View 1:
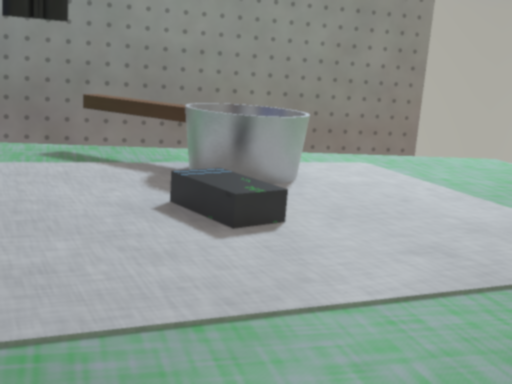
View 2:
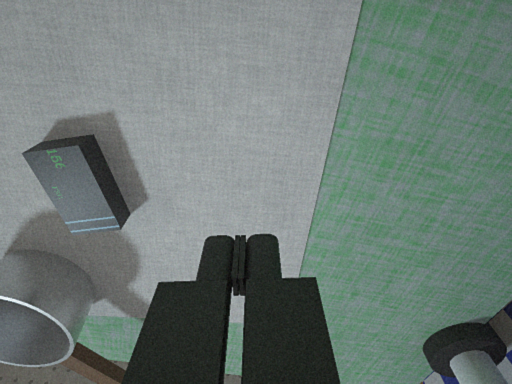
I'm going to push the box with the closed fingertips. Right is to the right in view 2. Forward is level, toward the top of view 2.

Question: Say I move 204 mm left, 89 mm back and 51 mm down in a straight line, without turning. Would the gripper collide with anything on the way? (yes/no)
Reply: no
